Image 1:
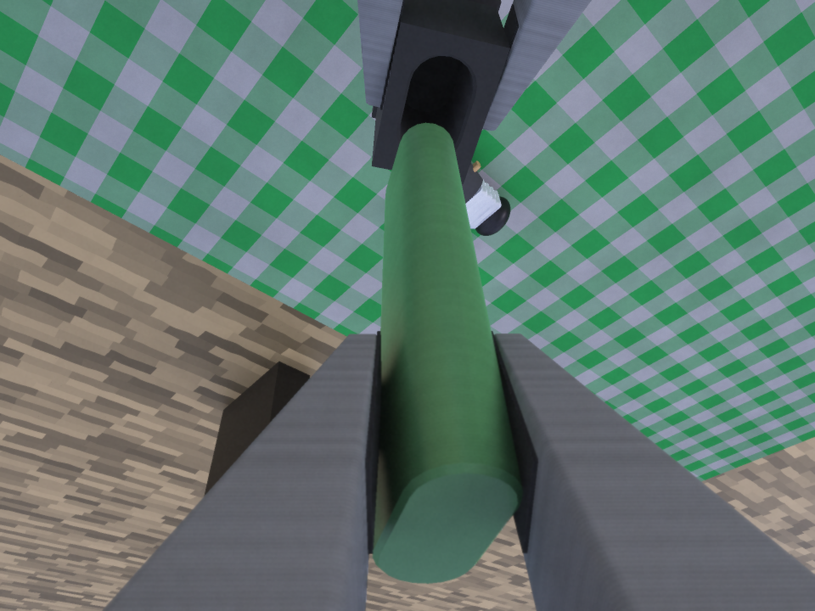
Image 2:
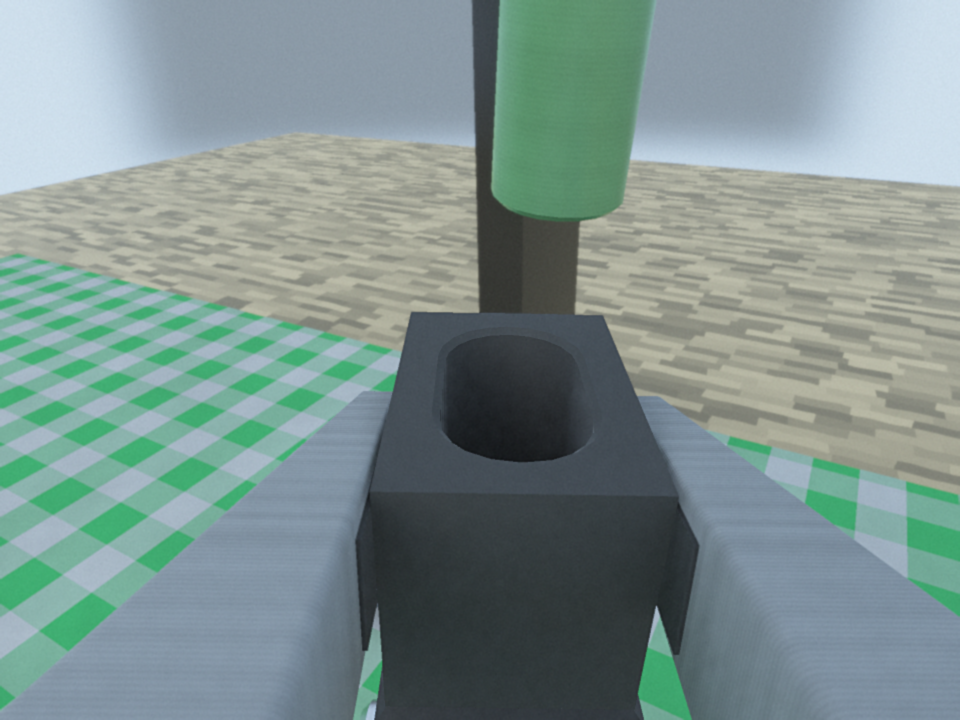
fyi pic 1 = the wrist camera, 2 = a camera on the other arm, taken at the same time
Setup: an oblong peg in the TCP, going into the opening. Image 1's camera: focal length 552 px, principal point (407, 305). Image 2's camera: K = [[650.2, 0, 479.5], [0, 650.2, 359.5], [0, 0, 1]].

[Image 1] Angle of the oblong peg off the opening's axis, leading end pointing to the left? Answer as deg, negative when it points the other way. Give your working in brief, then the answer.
Leading end at (418, 172)
50 mm back along its center line: (425, 269)
If it were straight, that would be at (421, 289)
The difference has a component of 5.0 px to the right
At about 4.35 px/mm, that's 5.0 / 4.35 = 1.1 mm
Its rear end leans asin(1.1 / 50) = 1° that way, so its leading end points to the left
Answer: +1
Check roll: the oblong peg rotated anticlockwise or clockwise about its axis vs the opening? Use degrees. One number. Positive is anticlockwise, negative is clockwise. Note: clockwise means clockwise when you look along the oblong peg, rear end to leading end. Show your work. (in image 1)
Across its leading end, its midline runs from (395, 166) to (441, 178)
Matched to the opening, that would run from (395, 167) to (441, 176)
So it's rolled about 4° clockwise
Answer: -4
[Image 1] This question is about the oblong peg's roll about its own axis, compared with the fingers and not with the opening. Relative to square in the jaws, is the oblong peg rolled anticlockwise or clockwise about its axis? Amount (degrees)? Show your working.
Across its leading end, its midline runs from (395, 166) to (441, 178)
Square in the fingers, that would run from (394, 172) to (442, 172)
So it's rolled about 16° clockwise
Answer: Clockwise, 16°
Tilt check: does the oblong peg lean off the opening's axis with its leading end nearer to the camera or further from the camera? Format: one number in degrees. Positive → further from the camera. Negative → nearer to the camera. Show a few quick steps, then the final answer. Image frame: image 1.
Leading end at (418, 172)
50 mm back along its center line: (425, 269)
If it were straight, that would be at (421, 289)
The difference has a component of 18.7 px nearer to the camera
At about 3.19 px/mm, that's 18.7 / 3.19 = 5.9 mm
Its rear end leans asin(5.9 / 50) = 7° that way, so its leading end points further from the camera
Answer: +7
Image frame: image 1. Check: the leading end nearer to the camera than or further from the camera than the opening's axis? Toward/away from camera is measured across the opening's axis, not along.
Further
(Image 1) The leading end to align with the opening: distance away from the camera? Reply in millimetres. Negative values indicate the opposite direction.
-5.0
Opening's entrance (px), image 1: (435, 112)
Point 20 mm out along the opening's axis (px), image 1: (437, 143)
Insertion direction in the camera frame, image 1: [0.00, -0.71, 0.70]
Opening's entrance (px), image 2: (513, 382)
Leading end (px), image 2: (554, 178)
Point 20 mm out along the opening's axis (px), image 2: (521, 245)
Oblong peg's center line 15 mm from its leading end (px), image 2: (567, 52)
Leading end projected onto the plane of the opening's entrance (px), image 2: (541, 361)
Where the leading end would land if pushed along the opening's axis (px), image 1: (417, 127)
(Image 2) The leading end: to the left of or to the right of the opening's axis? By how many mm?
Right, 3.7 mm
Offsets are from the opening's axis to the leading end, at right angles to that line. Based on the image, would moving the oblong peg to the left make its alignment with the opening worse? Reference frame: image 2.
No
